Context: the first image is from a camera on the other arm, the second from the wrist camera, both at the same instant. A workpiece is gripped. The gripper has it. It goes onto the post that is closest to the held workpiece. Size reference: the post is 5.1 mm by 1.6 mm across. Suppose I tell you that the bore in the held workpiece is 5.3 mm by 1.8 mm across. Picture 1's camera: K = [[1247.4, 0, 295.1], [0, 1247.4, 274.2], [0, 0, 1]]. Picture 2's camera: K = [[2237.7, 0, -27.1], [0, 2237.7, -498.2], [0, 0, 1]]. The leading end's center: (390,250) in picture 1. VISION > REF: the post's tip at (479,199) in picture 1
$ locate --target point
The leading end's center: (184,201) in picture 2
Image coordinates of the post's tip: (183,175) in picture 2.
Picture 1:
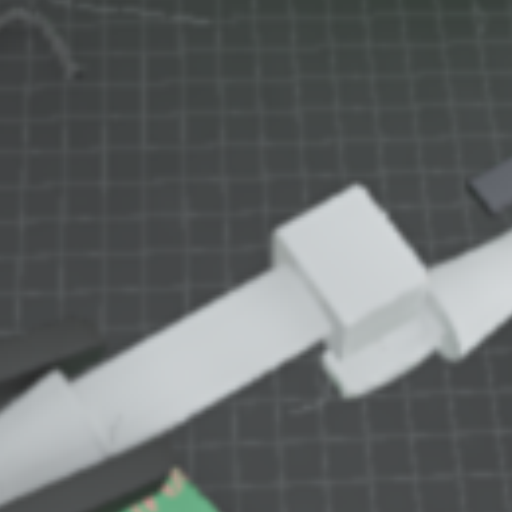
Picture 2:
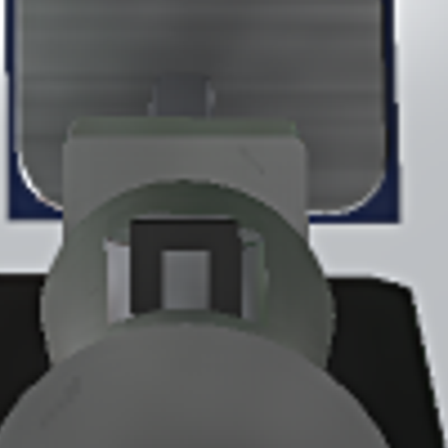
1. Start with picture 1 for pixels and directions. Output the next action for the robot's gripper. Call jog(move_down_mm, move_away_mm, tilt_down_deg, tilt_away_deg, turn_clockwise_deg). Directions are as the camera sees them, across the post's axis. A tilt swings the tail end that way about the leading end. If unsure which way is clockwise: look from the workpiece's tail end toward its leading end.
jog(0.0, 0.0, 0, 0, 0)

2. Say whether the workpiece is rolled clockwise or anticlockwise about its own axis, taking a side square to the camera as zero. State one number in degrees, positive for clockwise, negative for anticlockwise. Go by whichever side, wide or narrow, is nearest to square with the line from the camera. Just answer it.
-21
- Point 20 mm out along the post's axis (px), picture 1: (323,288)
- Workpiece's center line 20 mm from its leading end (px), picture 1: (226,344)
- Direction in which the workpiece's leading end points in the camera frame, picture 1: [0.84, -0.47, 0.27]
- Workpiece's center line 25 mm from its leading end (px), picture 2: (185,276)
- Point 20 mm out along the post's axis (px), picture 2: (184,223)
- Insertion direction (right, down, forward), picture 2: [0.09, 0.17, 0.98]
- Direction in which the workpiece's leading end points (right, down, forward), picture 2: [0.09, 0.17, 0.98]
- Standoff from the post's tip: 12 mm
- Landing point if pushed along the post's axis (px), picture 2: (183,175)
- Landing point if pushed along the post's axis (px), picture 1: (479,199)
